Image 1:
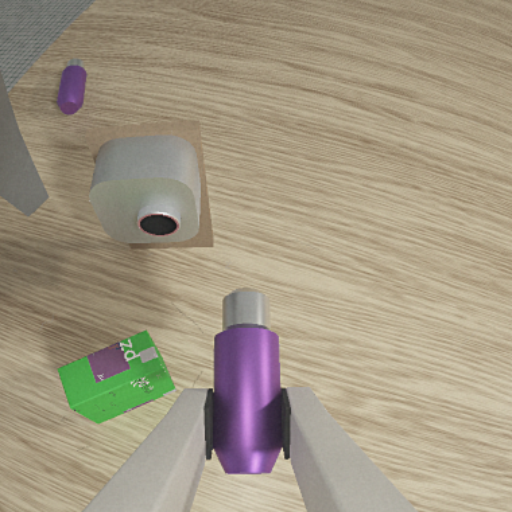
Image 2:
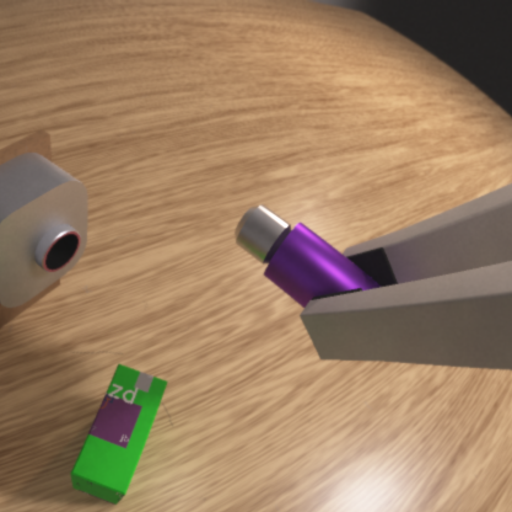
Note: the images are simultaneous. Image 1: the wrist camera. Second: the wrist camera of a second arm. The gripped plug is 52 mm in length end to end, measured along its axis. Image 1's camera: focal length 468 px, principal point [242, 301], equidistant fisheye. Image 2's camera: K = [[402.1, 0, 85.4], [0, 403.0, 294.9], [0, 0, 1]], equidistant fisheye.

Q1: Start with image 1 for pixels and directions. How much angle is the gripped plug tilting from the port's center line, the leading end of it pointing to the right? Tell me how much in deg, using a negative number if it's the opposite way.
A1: 0

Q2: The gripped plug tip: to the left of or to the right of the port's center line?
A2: right

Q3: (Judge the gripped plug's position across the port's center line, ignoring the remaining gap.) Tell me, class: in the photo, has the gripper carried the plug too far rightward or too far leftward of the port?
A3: It has carried it too far rightward.

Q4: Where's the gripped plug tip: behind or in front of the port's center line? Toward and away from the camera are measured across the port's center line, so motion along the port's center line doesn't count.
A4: in front

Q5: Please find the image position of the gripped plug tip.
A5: [246, 294]

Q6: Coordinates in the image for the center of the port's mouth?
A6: [158, 225]

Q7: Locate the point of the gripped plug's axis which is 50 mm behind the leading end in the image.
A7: [247, 464]

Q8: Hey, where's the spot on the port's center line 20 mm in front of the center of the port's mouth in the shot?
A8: [154, 269]

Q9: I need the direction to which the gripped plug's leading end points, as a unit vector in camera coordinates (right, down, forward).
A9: [-0.01, -0.92, 0.40]

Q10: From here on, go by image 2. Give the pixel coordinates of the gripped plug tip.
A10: [244, 220]

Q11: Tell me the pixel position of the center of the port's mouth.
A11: [62, 252]

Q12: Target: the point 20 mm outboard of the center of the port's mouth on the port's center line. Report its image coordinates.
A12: [103, 287]

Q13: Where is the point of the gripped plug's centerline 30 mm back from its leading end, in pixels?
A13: [326, 283]

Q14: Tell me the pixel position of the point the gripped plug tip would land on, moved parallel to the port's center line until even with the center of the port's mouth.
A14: [137, 151]

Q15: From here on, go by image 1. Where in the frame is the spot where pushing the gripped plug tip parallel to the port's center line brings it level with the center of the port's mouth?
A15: [243, 182]

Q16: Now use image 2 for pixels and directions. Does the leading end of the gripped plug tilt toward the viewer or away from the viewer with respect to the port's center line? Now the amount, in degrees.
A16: 0°
